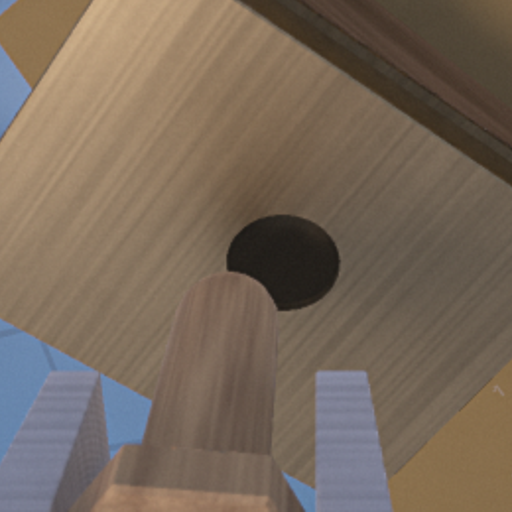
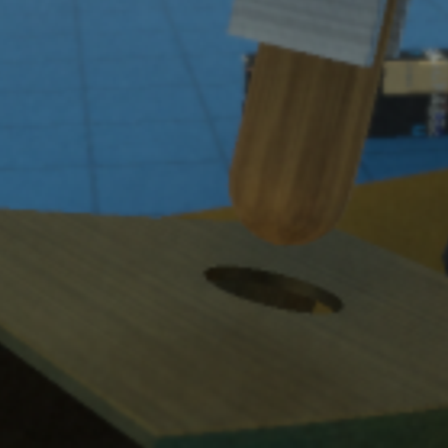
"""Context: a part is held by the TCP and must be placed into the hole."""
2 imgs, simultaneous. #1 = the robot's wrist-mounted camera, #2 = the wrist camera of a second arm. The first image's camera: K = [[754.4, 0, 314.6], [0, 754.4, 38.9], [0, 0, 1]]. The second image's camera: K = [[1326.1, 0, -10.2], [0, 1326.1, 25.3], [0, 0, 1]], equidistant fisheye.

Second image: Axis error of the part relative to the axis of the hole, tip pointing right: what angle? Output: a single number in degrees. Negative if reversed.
0
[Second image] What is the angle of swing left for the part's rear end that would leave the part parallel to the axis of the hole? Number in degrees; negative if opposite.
0
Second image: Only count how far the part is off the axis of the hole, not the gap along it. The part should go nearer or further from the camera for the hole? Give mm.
Further, 8.1 mm.
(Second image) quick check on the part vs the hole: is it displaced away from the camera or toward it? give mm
toward the camera, 8.1 mm
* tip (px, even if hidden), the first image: [231, 293]
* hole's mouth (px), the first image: [283, 263]
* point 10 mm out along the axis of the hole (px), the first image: [280, 301]
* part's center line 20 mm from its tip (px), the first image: [216, 386]
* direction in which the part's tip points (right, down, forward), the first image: [0.00, -0.33, 0.94]
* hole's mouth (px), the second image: [274, 289]
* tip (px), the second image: [275, 241]
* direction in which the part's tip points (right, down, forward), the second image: [-0.20, 0.98, 0.09]
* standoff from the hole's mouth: 8.2 mm
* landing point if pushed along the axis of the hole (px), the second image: [260, 300]
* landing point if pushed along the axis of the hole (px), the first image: [236, 262]
